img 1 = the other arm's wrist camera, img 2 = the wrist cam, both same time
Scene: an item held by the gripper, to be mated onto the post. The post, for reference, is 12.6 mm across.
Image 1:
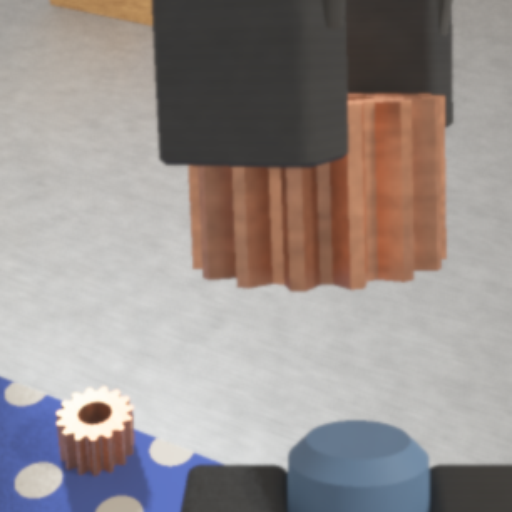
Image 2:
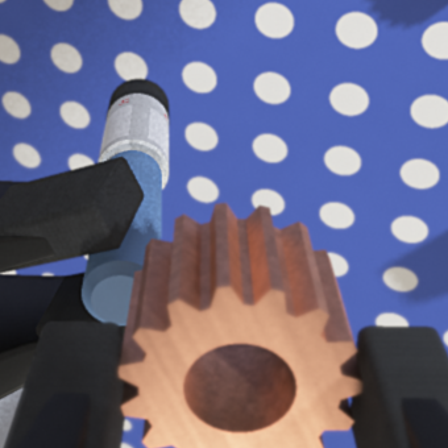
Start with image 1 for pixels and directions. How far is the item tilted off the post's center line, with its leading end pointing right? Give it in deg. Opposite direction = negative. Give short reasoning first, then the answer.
Leading end at (319, 259)
10 mm back along its center line: (316, 169)
If it were straight, that would be at (319, 168)
The difference has a component of 2.6 px left
At about 9.19 px/mm, that's 2.6 / 9.19 = 0.3 mm
Its back end leans asin(0.3 / 10) = 2° that way, so its leading end points right
=> 2
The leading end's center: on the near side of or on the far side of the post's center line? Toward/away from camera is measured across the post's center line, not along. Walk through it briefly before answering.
Image 1: leading end at (319, 259), post at (358, 438)
Image 2: leading end at (234, 291), post at (120, 300)
Let g be the gap along the axis, d the offset away from image 1's camera, and s the offset to the right in image 1
s ≈ -3.9 mm
In image 1 it looks 18.7 mm out along the axis: 0.93 g + 0.36 d + 0.01 s = 18.7
In image 2 it looks 15.3 mm across the axis (right is positive): 0.88 d + 0.48 s = 15.3
Solving: g = 12.6 mm, d = 19.5 mm
=> far side
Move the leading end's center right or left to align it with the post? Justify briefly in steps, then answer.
Leading end at (319, 259), post at (358, 438)
Gap along the axis ≈ 12.6 mm
Pushed straight on, it lands at (319, 372)
Its miss has a component of 38.6 px left
Scale that way ≈ 10.02 px/mm
Offset = 38.6 / 10.02 = 3.9 mm
=> right
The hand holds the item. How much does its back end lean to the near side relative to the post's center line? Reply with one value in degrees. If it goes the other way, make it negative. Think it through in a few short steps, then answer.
If it were straight, the item would be seen about 80° from end-on
It's seen about 77° from end-on
Its back end leans 80 - 77 = 3° to the near side, so its leading end points to the far side
=> 3
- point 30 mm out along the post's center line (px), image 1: (359, 99)
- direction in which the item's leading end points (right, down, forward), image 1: [0.03, 0.99, 0.12]
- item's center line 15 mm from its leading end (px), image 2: (238, 372)
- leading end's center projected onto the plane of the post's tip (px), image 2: (226, 239)
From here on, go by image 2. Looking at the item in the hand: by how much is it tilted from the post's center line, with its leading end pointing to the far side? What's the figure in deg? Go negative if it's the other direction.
0
